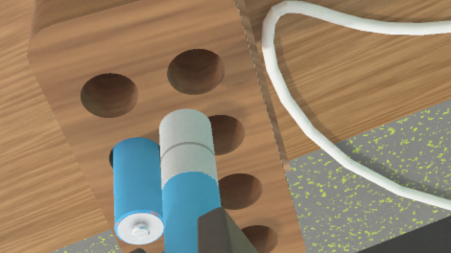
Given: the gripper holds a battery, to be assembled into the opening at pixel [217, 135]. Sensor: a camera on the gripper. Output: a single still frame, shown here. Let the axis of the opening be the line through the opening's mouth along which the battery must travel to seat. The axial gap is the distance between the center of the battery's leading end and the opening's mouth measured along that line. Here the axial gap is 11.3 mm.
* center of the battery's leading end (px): (185, 127)
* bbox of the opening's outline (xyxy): [190, 114, 244, 155]
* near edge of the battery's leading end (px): (181, 108)
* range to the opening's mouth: 17.8 cm
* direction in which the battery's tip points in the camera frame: [-0.07, -0.56, 0.83]
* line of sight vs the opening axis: 43 degrees
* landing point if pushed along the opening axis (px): (180, 91)
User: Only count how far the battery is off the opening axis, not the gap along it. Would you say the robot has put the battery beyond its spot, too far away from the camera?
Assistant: No
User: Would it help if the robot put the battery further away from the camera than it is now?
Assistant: Yes
